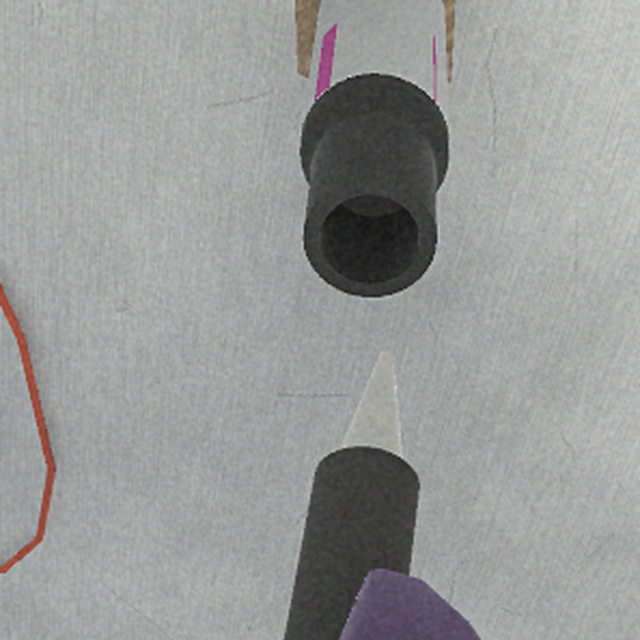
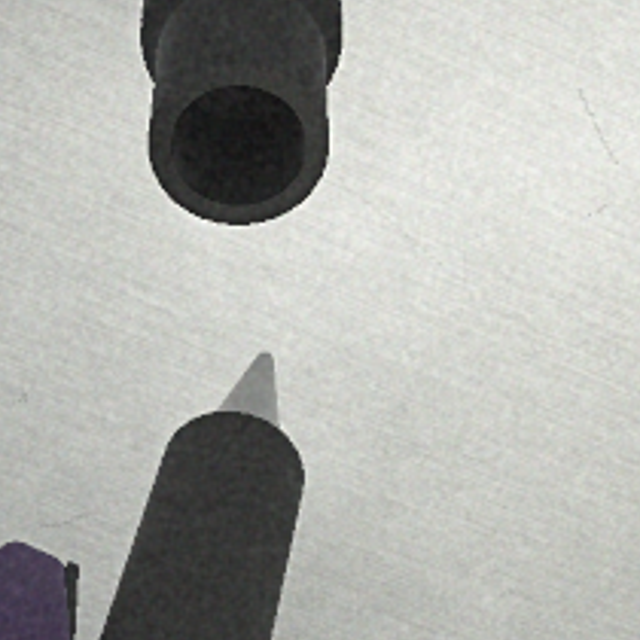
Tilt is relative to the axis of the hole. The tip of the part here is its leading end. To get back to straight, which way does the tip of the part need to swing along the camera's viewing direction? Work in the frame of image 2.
Toward the camera
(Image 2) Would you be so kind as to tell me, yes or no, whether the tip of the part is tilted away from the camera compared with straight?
Yes
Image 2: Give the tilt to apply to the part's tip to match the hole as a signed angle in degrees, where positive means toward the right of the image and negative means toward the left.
-7°
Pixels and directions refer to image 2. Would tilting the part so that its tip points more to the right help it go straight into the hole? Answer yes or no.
no
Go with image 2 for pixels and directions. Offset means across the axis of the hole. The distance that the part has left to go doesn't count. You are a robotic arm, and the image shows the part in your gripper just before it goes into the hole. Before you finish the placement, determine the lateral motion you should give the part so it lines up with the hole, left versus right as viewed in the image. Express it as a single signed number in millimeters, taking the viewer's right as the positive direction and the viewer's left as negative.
-2.9 mm
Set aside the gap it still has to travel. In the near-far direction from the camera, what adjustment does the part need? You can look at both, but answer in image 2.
Move it nearer the camera.
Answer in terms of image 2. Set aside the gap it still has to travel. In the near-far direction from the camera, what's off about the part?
It's too far from the camera.
